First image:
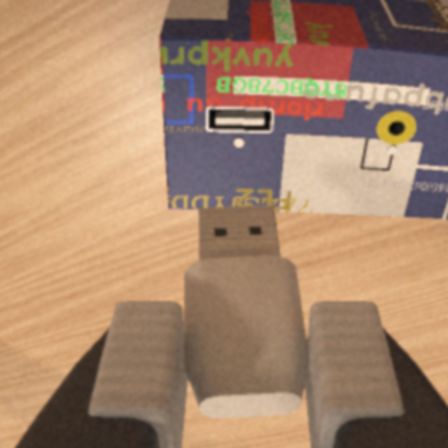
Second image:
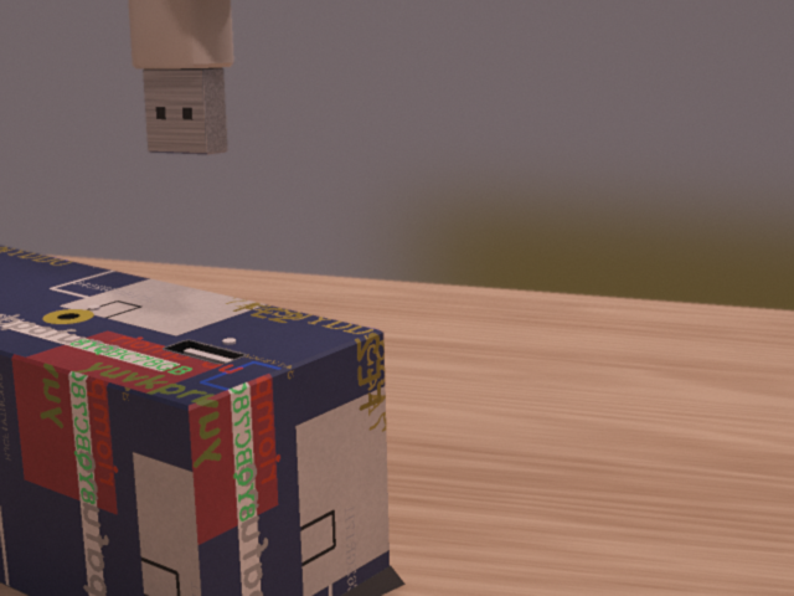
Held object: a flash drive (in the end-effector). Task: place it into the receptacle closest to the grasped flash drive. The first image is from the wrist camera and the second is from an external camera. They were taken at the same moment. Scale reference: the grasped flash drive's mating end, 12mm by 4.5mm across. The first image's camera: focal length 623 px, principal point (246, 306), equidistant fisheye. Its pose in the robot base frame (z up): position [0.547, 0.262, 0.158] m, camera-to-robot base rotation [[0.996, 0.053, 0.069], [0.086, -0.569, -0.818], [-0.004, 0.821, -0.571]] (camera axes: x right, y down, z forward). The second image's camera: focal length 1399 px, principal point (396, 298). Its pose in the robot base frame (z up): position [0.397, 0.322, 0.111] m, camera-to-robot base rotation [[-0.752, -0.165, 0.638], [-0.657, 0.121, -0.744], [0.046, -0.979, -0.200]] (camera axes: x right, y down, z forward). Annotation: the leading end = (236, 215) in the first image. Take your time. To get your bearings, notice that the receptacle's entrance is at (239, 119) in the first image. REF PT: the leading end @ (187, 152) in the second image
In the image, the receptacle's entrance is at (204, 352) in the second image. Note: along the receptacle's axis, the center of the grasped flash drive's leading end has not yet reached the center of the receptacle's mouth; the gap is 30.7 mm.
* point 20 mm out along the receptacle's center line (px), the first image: (238, 180)
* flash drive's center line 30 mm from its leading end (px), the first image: (248, 379)
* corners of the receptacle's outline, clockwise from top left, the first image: (207, 108), (272, 110), (270, 131), (207, 129)
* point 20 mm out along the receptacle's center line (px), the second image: (195, 222)
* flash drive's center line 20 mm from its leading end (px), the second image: (179, 10)
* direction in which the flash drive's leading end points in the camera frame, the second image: [0.03, 0.98, 0.19]
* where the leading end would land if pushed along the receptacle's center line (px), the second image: (200, 354)
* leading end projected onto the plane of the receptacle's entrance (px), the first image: (238, 115)
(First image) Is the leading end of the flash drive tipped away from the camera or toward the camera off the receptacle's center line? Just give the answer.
toward
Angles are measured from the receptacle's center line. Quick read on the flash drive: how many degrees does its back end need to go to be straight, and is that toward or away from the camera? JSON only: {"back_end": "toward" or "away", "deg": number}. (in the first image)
{"back_end": "toward", "deg": 4}
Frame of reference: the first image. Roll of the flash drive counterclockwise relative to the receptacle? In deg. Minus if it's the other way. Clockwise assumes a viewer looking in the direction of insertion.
+2
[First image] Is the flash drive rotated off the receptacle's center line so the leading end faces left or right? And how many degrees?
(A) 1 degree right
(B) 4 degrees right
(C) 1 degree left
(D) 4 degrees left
D
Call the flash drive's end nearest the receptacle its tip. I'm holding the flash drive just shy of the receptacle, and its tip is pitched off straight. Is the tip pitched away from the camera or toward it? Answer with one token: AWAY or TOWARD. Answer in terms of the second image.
TOWARD
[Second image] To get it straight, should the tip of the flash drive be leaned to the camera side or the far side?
Lean it 6° to the far side.
